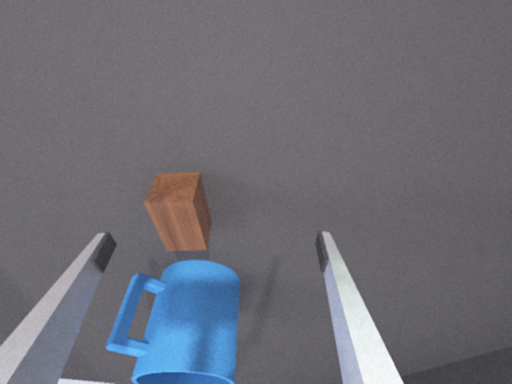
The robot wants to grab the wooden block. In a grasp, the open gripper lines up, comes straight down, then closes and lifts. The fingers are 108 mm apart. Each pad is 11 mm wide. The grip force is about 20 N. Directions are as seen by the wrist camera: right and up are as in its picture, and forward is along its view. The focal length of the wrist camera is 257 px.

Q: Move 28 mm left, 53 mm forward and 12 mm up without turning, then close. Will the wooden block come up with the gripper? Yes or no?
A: Yes
